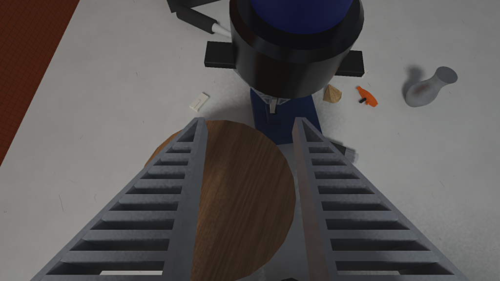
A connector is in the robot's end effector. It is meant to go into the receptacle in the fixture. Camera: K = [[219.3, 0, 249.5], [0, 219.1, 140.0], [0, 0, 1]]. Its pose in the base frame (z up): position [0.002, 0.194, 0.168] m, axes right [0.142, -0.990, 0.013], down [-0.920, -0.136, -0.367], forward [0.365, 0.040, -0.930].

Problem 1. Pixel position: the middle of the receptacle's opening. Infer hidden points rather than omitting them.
(274, 109)
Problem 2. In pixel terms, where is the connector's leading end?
(272, 109)
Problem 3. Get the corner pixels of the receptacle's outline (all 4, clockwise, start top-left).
(270, 105), (275, 104), (277, 114), (272, 114)
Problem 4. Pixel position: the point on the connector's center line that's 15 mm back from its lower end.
(273, 100)
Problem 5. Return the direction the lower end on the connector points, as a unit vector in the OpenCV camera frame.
[0.00, 0.49, 0.87]
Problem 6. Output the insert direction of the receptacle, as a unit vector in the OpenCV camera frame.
[-0.01, 0.37, 0.93]
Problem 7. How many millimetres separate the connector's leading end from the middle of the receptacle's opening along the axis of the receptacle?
1 mm
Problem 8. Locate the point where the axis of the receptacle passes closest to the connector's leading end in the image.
(274, 109)
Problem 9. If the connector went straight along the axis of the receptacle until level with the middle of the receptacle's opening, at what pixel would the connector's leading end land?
(271, 109)
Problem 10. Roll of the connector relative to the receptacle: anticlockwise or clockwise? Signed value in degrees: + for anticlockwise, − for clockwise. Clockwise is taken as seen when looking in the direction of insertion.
-9
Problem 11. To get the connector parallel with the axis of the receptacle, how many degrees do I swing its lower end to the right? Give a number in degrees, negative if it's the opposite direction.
-2
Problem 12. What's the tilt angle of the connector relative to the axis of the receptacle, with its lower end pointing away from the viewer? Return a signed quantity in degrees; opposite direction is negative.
-7
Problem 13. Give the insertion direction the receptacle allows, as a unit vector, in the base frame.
[0.00, 0.00, -1.00]
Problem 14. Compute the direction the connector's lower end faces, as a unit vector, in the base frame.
[-0.13, -0.03, -0.99]
